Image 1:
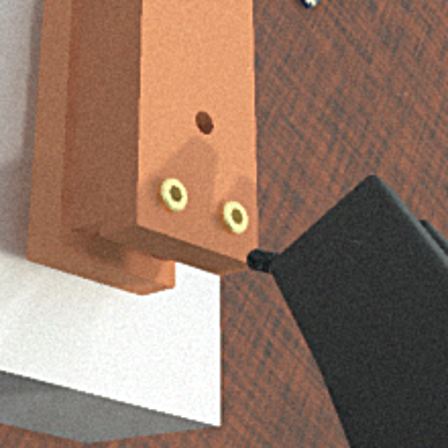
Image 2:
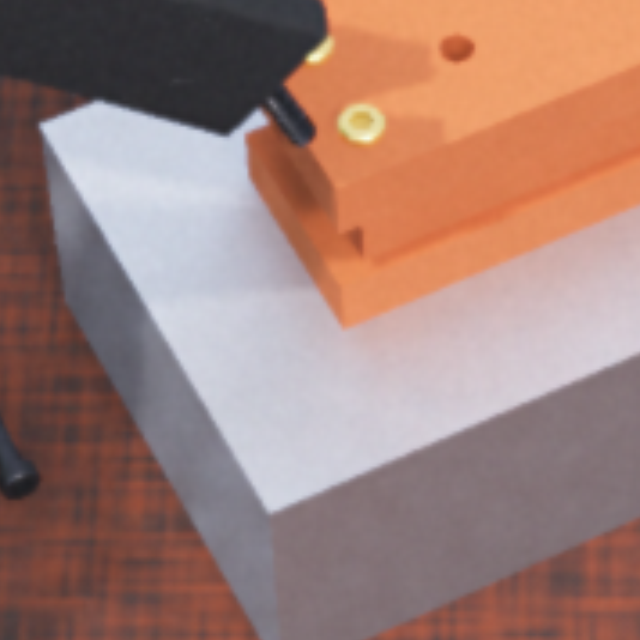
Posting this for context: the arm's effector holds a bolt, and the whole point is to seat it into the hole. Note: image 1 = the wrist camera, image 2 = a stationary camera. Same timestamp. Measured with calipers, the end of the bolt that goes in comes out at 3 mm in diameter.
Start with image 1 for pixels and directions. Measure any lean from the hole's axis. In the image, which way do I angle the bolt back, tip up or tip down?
Tip down

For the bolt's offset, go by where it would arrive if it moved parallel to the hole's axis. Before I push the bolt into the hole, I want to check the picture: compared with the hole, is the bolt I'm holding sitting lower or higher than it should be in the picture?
lower

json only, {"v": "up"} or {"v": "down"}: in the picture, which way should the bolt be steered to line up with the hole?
{"v": "up"}

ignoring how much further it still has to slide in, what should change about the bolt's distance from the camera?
make it farther
